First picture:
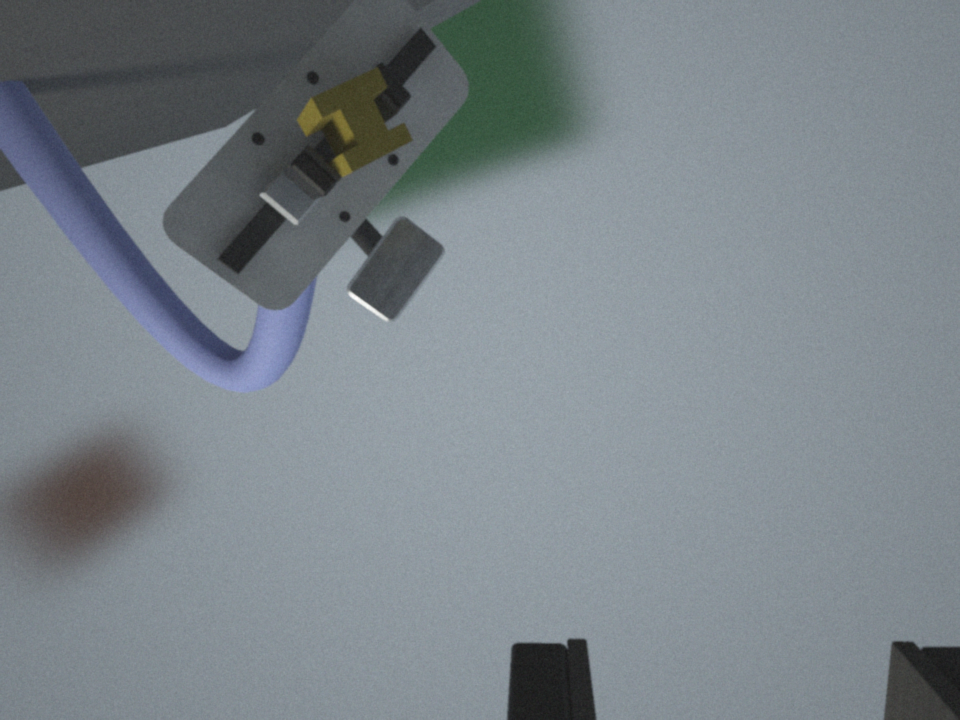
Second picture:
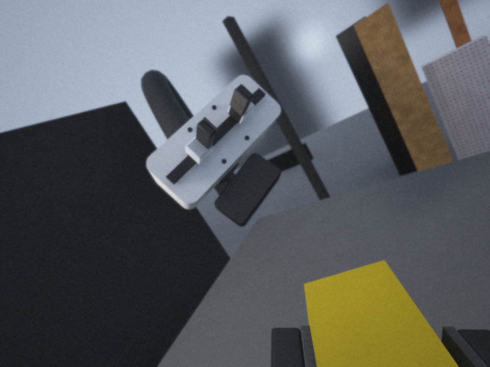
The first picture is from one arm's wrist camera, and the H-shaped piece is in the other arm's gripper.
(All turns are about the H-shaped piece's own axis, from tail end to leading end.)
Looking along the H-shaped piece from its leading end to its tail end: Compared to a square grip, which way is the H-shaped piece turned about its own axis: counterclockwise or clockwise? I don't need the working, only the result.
Clockwise

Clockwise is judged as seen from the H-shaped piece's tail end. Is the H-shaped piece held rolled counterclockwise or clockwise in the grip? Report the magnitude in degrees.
20° counterclockwise
